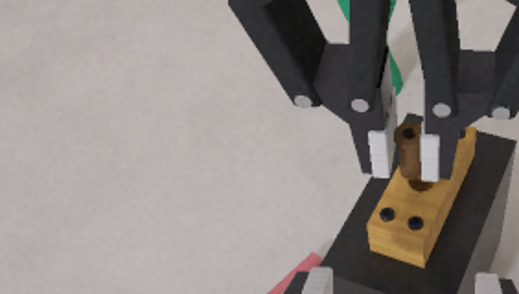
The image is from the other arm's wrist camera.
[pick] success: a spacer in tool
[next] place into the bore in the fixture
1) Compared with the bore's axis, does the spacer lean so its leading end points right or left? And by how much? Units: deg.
0°

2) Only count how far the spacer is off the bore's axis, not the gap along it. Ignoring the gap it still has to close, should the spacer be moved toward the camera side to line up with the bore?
No

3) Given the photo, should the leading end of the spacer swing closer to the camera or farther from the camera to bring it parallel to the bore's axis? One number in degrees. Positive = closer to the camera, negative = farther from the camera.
0

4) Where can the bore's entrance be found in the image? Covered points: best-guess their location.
x=421, y=181

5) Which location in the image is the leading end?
x=410, y=171

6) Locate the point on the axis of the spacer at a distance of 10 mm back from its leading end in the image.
x=410, y=150

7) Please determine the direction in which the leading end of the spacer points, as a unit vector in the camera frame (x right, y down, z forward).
[0.03, 0.63, 0.77]

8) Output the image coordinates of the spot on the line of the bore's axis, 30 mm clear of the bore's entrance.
x=419, y=117

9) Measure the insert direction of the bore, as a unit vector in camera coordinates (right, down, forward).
[0.03, 0.63, 0.77]

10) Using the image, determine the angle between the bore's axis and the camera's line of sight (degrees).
40

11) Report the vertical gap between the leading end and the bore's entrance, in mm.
8

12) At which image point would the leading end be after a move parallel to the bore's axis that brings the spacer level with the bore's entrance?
x=411, y=186

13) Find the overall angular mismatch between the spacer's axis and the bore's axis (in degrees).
0
